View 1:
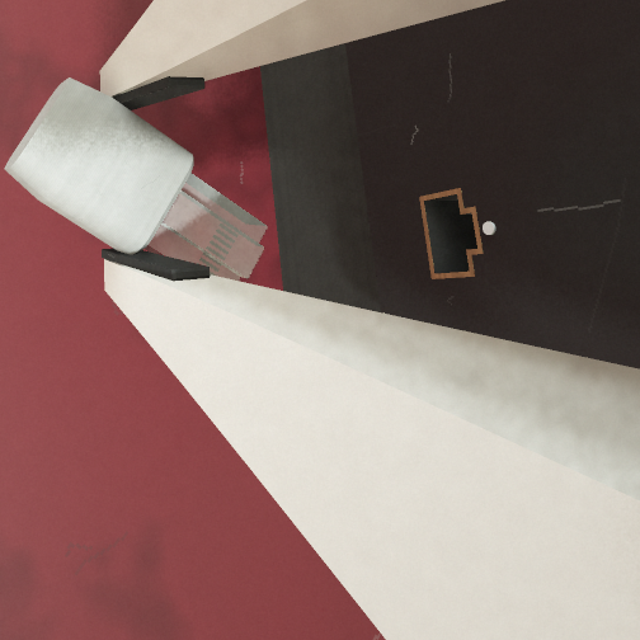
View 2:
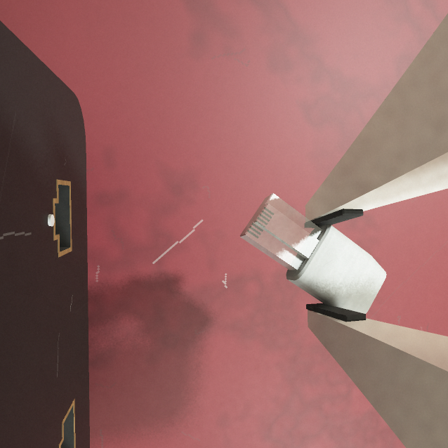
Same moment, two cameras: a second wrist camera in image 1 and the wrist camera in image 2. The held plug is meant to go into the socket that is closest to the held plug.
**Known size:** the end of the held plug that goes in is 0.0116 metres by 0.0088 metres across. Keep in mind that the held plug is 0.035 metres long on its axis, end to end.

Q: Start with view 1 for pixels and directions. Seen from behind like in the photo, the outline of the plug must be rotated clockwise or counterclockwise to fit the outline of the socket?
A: counterclockwise

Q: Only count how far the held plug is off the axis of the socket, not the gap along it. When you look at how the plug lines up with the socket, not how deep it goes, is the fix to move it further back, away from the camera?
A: No

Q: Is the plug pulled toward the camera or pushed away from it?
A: pushed

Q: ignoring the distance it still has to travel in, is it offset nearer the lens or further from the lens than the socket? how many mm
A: further from the lens, 3 mm

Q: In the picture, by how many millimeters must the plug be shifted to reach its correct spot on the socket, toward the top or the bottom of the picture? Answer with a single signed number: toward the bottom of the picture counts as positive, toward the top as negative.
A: -3 mm

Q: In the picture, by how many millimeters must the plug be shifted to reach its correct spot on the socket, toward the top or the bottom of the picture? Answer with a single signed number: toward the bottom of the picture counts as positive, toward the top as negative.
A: -3 mm

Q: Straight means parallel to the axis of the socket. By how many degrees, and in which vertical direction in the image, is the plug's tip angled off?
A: 33° down

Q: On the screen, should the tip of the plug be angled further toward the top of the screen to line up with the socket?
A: Yes
